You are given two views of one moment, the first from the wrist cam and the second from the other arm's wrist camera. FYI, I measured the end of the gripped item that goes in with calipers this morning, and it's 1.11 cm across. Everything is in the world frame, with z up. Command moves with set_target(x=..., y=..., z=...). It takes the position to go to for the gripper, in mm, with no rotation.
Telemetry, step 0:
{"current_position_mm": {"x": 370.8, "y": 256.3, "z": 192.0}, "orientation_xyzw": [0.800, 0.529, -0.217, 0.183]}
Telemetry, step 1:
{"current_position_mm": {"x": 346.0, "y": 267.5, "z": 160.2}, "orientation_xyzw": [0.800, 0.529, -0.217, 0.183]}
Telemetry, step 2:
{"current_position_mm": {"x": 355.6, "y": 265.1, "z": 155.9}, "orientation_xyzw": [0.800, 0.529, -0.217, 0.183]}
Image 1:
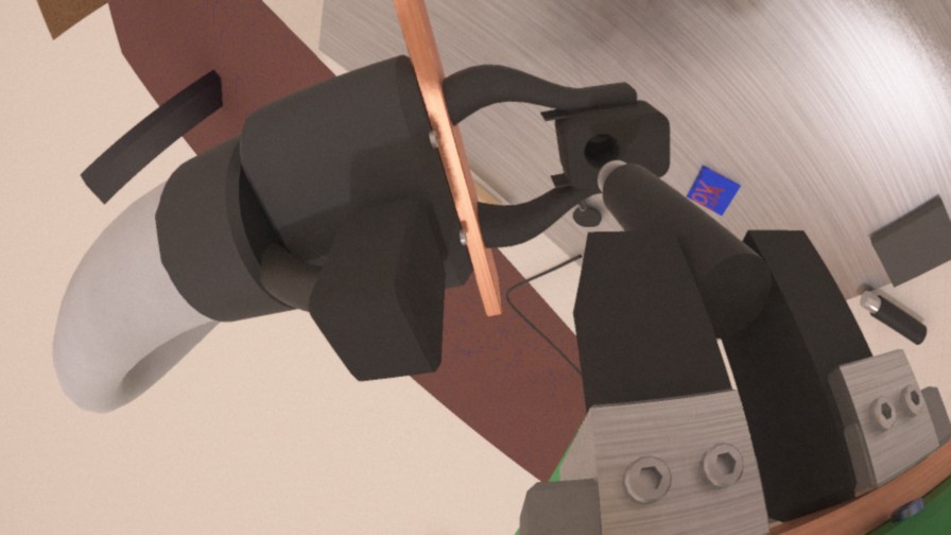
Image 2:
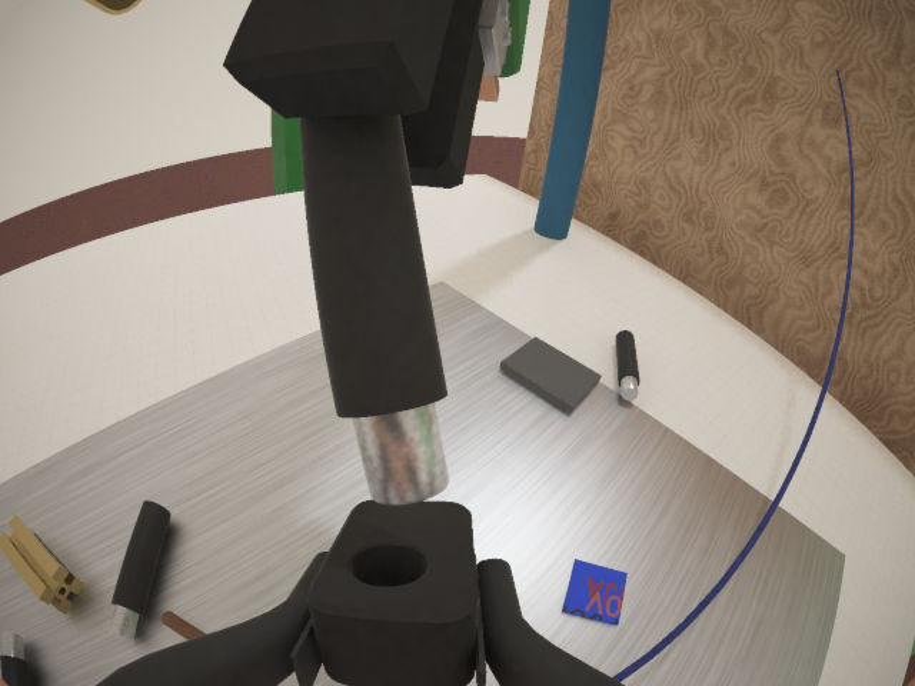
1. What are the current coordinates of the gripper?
{"x": 355.6, "y": 265.1, "z": 155.9}
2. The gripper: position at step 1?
{"x": 346.0, "y": 267.5, "z": 160.2}
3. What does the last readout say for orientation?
[0.800, 0.529, -0.217, 0.183]
